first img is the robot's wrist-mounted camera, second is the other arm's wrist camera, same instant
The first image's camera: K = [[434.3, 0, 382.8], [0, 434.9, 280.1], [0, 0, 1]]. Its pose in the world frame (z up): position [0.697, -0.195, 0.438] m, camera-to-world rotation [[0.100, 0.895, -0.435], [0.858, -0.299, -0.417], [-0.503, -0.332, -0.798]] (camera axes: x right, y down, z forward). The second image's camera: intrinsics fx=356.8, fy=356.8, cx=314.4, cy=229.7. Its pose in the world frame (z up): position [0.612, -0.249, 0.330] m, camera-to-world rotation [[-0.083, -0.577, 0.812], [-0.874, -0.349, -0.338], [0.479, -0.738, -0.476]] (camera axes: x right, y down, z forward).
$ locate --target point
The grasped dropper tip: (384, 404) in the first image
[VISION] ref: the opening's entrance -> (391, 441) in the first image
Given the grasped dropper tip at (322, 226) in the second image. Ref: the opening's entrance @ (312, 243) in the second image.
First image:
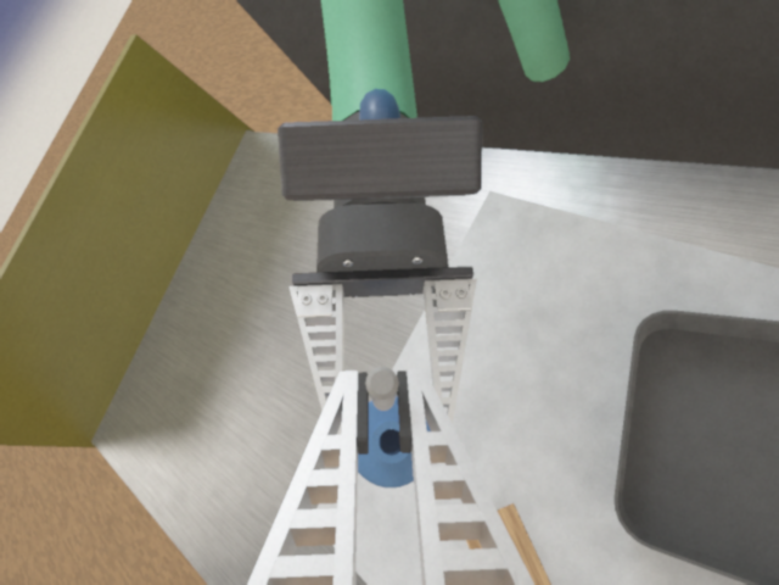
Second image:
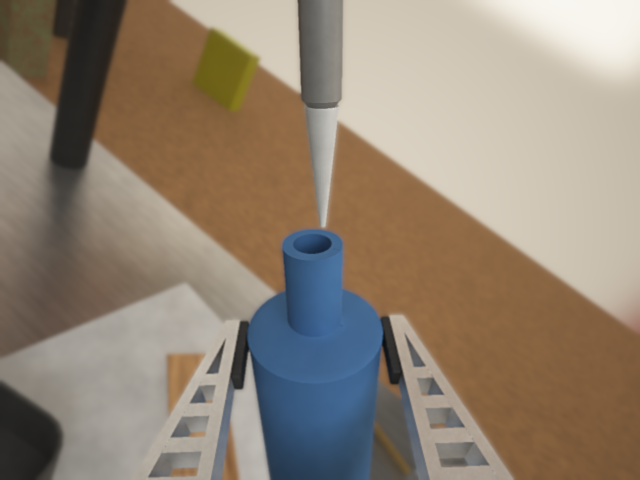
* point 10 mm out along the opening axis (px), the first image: (391, 442)
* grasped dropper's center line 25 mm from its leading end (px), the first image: (383, 398)
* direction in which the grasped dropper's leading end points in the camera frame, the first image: [0.01, 0.33, 0.94]
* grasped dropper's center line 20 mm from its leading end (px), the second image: (321, 122)
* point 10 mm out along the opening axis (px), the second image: (311, 206)
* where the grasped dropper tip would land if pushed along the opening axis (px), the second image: (323, 274)
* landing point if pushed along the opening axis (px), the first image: (384, 406)
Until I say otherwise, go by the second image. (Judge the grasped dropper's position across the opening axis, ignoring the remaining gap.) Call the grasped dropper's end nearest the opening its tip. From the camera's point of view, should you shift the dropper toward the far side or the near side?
The far side
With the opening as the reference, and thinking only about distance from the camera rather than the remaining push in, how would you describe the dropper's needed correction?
Further from the camera
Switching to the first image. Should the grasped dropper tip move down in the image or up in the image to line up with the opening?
down
